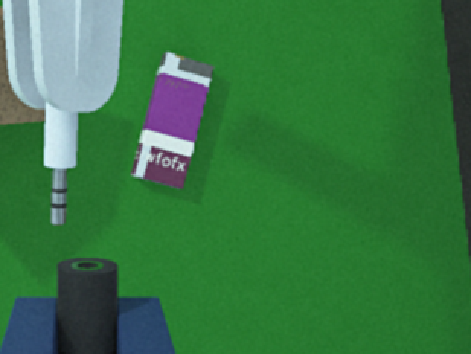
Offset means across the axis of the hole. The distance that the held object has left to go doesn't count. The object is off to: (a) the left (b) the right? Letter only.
a
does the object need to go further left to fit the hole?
no
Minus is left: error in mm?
-6.0 mm
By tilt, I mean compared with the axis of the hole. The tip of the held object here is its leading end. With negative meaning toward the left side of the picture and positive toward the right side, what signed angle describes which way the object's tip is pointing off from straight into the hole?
-2°
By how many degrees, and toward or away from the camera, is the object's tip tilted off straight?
5 degrees, away from the camera.
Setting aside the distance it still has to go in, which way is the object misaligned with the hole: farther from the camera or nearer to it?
Farther
